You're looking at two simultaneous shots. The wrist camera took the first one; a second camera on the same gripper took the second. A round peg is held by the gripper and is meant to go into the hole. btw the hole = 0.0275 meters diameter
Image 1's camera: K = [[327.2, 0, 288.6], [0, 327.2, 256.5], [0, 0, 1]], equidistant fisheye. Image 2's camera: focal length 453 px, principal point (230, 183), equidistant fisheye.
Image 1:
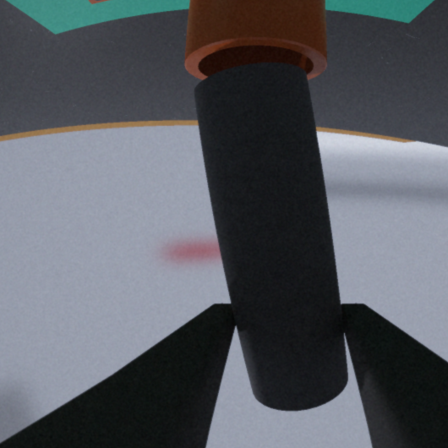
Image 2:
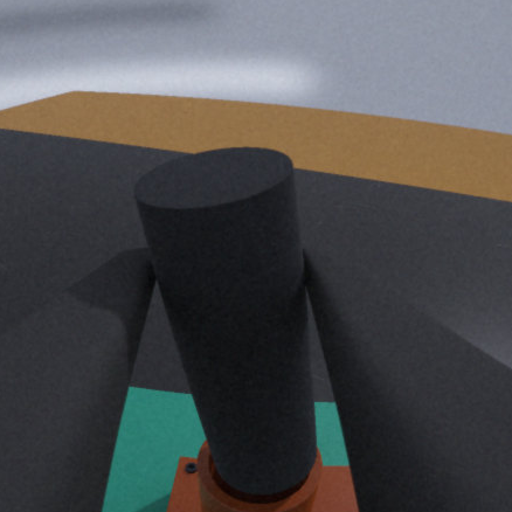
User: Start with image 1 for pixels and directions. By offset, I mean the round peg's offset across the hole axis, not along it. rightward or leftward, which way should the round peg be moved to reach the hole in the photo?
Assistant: rightward
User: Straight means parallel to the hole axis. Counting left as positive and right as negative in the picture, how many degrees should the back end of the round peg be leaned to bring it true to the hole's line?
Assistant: 9°
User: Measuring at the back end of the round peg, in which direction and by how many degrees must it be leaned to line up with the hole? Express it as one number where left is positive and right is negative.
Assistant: +9°
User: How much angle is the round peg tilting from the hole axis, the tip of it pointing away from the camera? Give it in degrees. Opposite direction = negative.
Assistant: 1
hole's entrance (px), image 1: (255, 67)
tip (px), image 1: (250, 84)
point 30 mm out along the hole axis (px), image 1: (255, 189)
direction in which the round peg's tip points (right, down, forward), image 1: [-0.16, -0.96, -0.21]
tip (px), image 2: (265, 451)
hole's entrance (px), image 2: (259, 461)
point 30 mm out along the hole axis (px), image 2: (265, 389)
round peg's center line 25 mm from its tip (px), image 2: (253, 391)
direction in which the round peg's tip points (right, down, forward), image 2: [0.16, 0.92, 0.36]
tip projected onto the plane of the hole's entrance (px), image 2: (264, 460)
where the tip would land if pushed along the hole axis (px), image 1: (250, 68)
